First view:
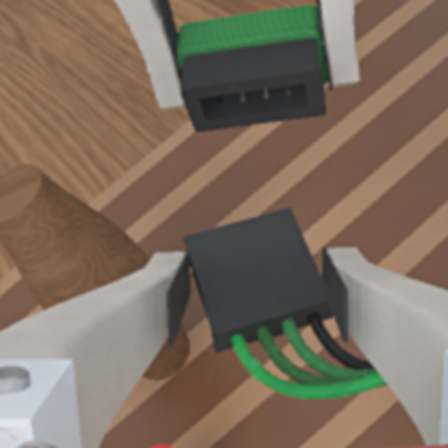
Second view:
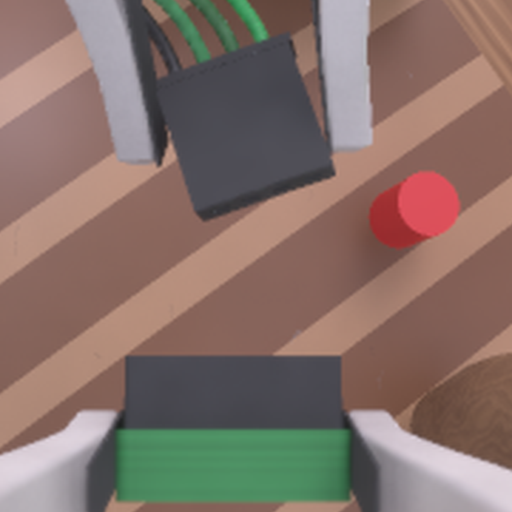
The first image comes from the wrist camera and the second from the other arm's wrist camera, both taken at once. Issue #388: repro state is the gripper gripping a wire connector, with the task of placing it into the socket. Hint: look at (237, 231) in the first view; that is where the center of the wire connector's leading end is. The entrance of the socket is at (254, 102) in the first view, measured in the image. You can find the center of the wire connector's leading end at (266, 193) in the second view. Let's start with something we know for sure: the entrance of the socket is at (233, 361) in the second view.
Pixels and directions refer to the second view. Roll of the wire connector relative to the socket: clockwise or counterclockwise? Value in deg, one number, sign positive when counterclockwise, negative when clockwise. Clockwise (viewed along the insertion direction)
-10
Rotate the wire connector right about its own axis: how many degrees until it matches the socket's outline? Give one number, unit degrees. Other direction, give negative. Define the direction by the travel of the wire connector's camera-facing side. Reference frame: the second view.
10
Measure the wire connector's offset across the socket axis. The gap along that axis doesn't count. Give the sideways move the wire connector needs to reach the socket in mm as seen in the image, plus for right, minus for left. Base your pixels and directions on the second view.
-6 mm
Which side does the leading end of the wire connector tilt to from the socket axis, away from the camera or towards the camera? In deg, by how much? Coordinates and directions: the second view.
0°
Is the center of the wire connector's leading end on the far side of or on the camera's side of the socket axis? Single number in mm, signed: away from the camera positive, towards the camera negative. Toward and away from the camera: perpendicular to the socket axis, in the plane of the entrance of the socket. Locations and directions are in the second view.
9
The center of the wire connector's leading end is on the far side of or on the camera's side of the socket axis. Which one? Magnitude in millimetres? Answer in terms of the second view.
far side, 9 mm
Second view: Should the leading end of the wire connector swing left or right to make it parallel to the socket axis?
left
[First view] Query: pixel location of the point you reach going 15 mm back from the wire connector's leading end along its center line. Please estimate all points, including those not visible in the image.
(257, 280)
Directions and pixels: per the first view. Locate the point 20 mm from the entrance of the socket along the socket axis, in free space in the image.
(255, 163)
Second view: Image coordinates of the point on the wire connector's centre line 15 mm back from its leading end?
(242, 122)
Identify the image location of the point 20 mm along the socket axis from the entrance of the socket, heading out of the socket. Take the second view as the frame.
(233, 248)
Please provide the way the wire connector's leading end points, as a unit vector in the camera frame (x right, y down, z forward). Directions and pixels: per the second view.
[0.30, 0.95, -0.10]
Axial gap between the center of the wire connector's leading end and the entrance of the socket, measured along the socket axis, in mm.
33 mm
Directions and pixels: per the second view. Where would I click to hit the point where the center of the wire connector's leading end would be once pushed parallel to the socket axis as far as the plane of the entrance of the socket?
(268, 368)
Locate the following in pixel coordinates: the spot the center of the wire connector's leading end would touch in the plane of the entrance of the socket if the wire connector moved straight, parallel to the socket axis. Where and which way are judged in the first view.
(237, 128)
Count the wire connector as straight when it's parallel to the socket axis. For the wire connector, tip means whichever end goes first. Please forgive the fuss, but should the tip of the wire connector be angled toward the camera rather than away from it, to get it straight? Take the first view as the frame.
Yes
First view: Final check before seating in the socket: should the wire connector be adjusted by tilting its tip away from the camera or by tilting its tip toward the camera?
It should be adjusted by tilting its tip 3° toward the camera.
